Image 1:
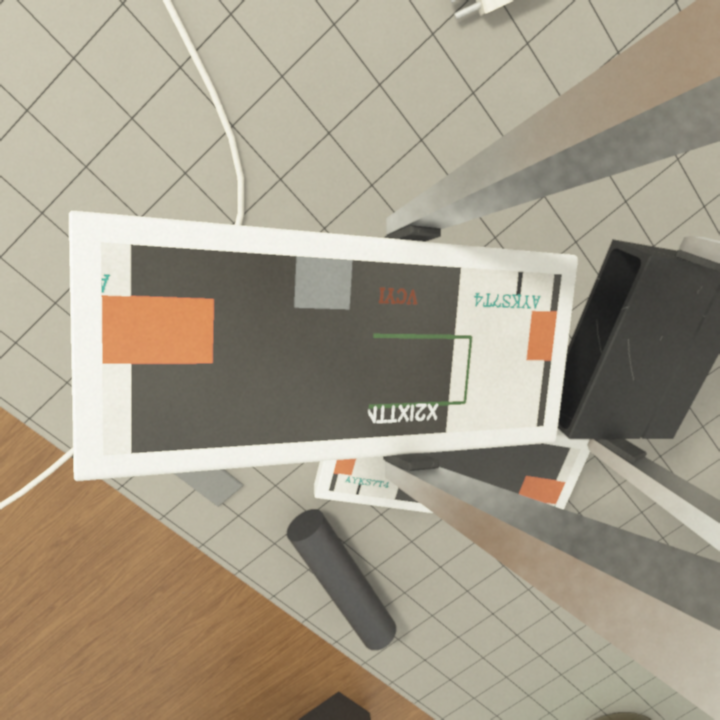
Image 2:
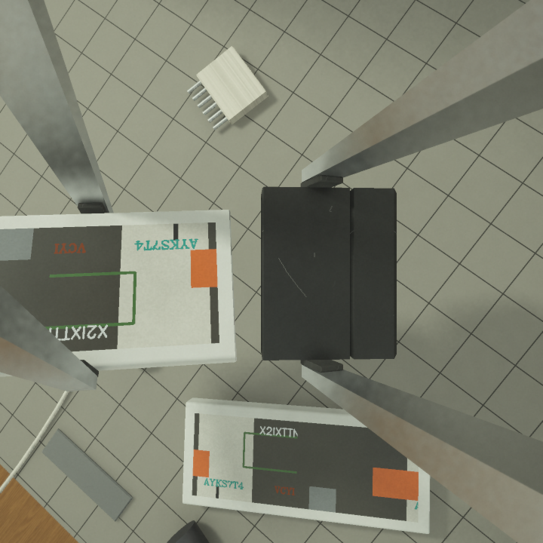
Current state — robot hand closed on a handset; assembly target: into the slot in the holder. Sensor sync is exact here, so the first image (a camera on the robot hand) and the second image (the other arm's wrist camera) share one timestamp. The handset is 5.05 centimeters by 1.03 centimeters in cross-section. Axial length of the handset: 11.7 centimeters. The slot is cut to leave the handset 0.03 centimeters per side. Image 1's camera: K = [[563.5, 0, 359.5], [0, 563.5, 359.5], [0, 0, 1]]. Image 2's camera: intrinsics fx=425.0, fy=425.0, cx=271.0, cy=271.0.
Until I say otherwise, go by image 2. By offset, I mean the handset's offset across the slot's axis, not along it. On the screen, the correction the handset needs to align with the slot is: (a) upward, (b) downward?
(a) upward
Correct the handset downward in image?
No
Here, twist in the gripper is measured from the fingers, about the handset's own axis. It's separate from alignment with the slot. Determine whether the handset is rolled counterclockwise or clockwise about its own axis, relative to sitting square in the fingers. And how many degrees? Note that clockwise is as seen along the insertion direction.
clockwise, 9°
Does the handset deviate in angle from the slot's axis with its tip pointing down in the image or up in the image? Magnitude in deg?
up, 2°
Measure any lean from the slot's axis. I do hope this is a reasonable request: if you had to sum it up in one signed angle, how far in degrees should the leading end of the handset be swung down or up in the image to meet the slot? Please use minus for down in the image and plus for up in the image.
-2°
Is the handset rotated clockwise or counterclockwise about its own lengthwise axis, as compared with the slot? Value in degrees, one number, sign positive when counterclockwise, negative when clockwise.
18
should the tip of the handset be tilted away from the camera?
no
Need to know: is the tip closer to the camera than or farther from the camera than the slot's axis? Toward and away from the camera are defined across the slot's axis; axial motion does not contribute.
farther
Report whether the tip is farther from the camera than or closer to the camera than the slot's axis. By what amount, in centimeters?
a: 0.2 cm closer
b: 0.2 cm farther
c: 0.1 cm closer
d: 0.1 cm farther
b
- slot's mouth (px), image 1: [589, 342]
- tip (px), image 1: [553, 349]
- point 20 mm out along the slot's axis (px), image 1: [530, 338]
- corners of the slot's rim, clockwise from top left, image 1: [613, 246], [643, 259], [567, 431], [544, 411]
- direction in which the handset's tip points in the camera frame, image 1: [0.92, -0.01, 0.40]
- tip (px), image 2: [233, 283]
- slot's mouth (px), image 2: [261, 273]
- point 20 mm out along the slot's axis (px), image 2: [200, 273]
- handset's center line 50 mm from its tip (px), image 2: [77, 290]
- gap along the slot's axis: 0.9 cm
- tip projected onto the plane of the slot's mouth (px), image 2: [261, 283]
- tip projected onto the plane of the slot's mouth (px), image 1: [580, 350]
